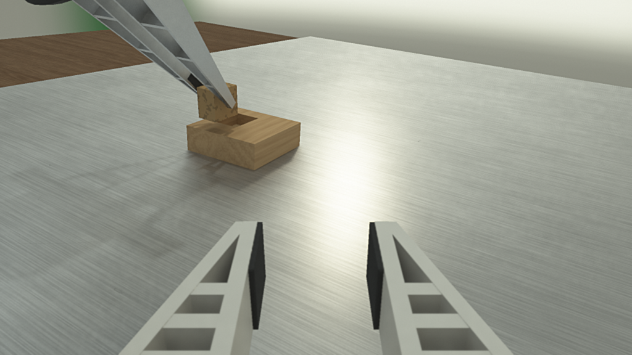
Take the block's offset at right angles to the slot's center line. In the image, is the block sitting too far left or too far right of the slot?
Left
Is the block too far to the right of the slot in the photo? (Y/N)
N
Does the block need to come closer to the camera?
No.
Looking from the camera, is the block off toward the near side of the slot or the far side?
Near side
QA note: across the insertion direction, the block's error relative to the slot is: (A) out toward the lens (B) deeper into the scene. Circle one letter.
A
